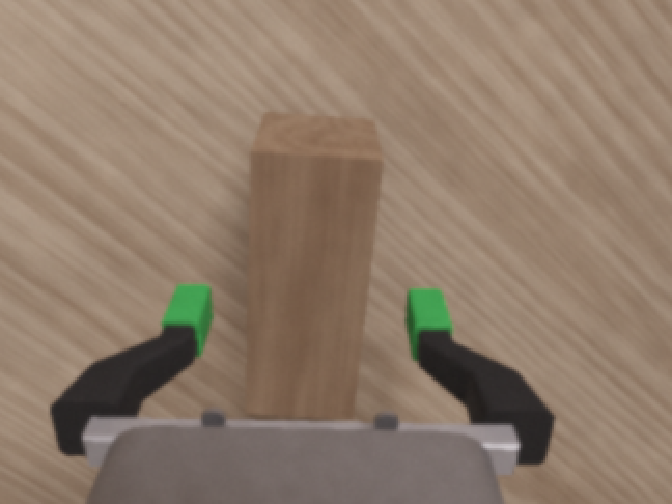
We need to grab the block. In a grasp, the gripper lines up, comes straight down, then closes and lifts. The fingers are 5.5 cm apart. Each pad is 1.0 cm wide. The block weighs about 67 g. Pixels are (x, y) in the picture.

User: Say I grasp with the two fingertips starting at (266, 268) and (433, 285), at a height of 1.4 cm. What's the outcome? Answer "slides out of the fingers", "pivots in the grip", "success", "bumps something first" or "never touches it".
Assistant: bumps something first
